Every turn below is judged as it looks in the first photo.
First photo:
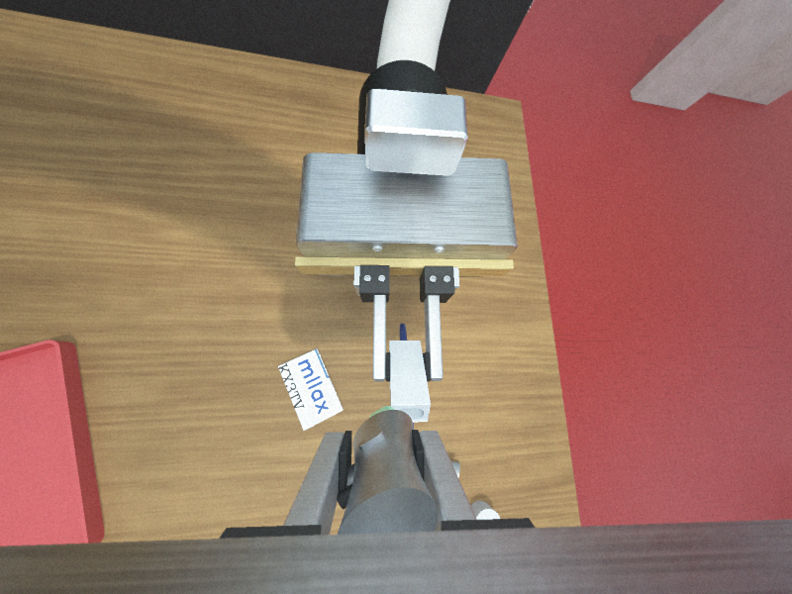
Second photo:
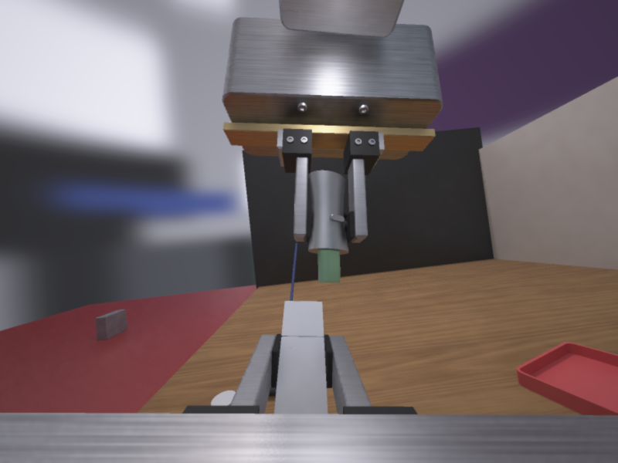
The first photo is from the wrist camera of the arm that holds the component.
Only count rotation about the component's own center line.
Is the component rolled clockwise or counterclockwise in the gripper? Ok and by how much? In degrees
31° counterclockwise

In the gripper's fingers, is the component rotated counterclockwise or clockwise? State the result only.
counterclockwise
